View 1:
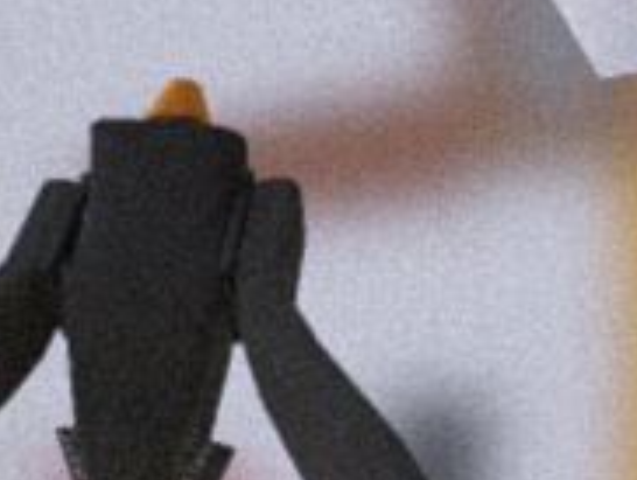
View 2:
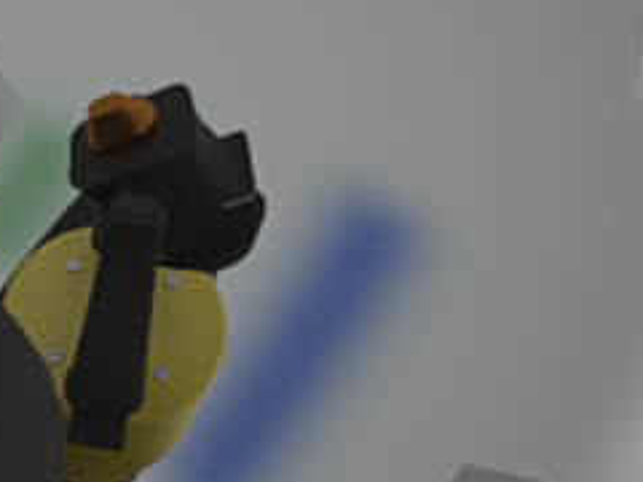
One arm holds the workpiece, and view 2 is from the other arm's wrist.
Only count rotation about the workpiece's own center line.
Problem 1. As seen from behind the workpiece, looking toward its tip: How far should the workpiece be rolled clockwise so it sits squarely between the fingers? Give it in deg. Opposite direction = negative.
-9

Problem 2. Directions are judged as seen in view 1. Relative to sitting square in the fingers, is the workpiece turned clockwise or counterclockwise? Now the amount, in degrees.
Clockwise, 9°

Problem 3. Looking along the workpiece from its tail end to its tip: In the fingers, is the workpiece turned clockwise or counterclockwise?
Clockwise

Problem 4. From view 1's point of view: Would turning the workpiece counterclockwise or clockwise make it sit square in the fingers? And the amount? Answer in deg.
Counterclockwise, 9°

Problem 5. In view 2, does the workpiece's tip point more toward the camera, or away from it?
Toward
